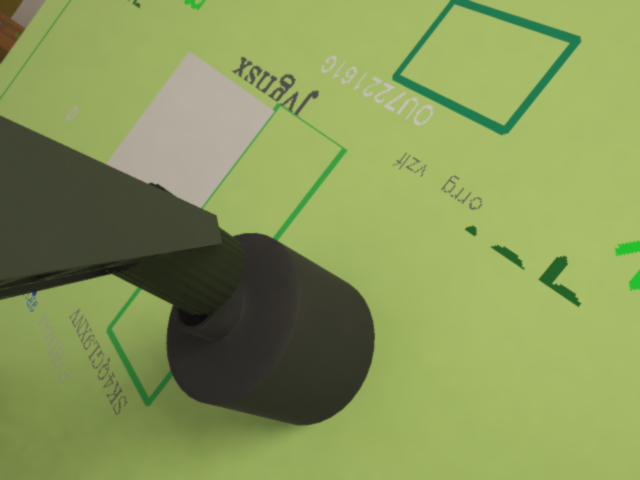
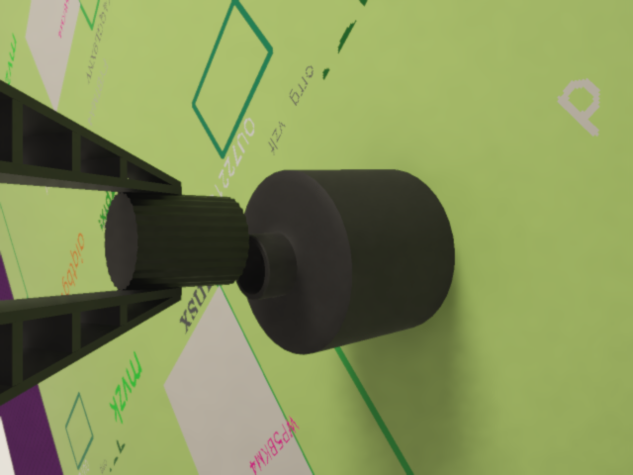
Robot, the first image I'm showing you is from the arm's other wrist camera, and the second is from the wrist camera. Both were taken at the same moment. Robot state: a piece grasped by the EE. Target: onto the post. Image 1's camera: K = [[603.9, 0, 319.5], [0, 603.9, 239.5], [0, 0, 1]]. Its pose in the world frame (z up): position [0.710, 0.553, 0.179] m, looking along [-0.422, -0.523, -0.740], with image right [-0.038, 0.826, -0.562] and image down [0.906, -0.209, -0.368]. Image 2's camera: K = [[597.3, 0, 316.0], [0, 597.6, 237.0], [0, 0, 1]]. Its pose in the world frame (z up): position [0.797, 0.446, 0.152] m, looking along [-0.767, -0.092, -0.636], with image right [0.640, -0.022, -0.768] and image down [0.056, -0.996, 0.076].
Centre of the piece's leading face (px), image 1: (209, 273)
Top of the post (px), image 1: (196, 301)
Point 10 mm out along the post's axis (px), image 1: (172, 291)
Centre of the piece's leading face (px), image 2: (226, 240)
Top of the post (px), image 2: (249, 267)
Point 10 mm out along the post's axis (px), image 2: (219, 271)
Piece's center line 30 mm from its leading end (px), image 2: (126, 241)
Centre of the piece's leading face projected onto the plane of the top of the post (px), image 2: (237, 239)
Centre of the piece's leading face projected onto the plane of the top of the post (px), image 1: (217, 277)
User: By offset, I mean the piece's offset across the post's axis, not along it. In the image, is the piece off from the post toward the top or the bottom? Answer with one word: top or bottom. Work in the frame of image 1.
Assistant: top
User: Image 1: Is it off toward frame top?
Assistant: Yes
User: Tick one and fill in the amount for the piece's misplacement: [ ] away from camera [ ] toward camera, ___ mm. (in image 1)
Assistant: Toward camera, 4.2 mm
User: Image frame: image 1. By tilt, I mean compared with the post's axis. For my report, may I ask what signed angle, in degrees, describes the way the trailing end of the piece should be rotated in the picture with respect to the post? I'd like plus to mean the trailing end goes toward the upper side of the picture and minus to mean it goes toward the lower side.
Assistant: -4°
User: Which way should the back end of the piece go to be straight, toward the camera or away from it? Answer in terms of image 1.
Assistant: Away from the camera, by 3°.
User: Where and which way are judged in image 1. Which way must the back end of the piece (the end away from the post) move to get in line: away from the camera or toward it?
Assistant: Away from the camera
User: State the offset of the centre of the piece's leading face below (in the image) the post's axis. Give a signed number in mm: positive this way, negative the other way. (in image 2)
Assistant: -8.6
